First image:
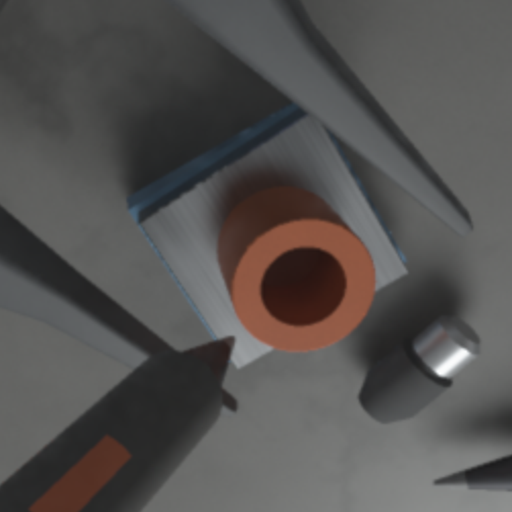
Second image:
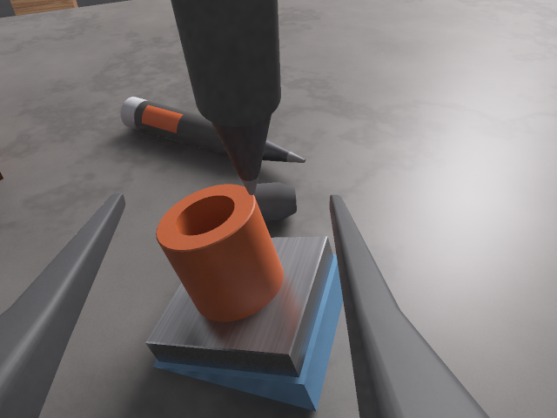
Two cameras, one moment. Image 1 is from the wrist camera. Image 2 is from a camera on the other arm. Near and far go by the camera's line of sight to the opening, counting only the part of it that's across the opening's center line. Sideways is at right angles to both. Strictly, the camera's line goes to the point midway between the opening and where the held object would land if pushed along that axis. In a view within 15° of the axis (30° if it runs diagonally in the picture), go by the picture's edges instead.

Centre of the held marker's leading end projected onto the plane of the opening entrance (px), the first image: (227, 327)
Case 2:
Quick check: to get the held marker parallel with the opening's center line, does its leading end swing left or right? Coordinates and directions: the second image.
Right
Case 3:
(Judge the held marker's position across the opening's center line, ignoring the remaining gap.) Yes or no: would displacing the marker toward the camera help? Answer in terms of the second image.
No
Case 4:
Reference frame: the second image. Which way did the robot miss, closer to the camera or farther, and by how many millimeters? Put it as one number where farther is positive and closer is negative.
-12.3 mm
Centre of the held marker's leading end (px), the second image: (251, 192)
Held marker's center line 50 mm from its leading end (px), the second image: (230, 41)
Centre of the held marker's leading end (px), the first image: (231, 339)
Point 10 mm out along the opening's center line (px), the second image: (192, 189)
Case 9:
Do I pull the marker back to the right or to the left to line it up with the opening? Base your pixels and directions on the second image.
left
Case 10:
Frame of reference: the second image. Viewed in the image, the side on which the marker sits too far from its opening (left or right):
Right
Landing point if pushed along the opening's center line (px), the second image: (260, 213)
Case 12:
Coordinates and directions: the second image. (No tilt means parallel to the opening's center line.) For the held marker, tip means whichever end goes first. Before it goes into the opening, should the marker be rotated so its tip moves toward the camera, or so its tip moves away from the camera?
It should be rotated so its tip moves toward the camera.
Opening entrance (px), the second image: (204, 214)
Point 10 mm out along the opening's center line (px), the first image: (311, 301)
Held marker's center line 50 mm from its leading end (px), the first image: (151, 420)
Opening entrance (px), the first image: (303, 287)
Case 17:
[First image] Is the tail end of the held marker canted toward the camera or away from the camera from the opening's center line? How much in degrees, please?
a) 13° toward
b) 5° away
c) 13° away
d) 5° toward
a
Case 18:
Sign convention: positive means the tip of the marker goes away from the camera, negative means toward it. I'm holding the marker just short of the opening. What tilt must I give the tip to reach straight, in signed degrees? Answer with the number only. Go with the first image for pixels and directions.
-13
